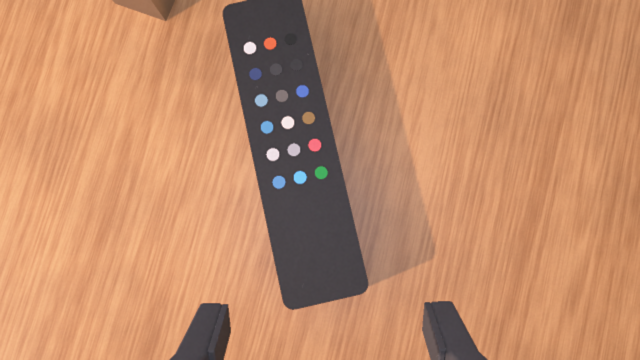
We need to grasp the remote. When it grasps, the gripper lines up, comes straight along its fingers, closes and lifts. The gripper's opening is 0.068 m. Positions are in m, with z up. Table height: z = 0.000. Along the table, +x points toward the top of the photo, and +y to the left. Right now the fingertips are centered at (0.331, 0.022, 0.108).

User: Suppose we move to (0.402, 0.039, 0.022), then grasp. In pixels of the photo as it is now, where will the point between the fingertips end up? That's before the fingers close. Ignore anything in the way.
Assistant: (294, 160)

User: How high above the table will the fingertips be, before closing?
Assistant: 0.022 m

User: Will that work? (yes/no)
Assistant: no

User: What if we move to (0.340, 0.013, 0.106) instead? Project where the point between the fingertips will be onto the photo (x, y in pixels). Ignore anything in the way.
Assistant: (350, 292)

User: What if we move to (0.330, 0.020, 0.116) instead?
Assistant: (330, 323)
